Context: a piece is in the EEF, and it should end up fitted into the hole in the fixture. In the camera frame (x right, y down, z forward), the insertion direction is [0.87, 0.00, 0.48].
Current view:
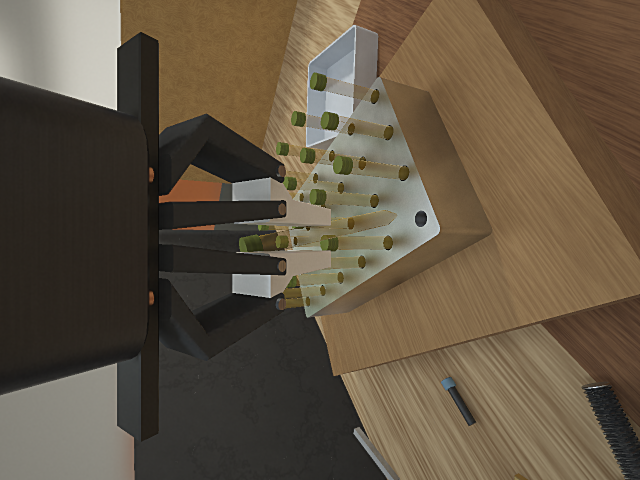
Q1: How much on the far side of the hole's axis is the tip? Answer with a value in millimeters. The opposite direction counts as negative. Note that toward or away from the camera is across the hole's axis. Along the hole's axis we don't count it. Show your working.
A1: Tip at (396, 215), hole at (420, 218)
Gap along the axis ≈ 23.3 mm
Pushed straight in, it lands at (424, 216)
Its miss has a component of 3.5 px towards the camera
Scale that way ≈ 1.19 px/mm
Offset = 3.5 / 1.19 = 2.9 mm
Final answer: -2.9

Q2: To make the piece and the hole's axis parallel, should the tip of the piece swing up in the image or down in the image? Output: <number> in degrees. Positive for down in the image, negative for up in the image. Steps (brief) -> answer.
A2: Tip at (396, 215)
50 mm back along its center line: (325, 230)
If it were straight, that would be at (322, 211)
The difference has a component of 19.0 px down in the image
At about 1.92 px/mm, that's 19.0 / 1.92 = 9.9 mm
Its rear end leans asin(9.9 / 50) = 11° that way, so its tip points up in the image
Final answer: 11
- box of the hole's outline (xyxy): [414, 210, 427, 227]
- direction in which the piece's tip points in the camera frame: [0.85, -0.20, 0.49]
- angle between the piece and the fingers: 27 degrees
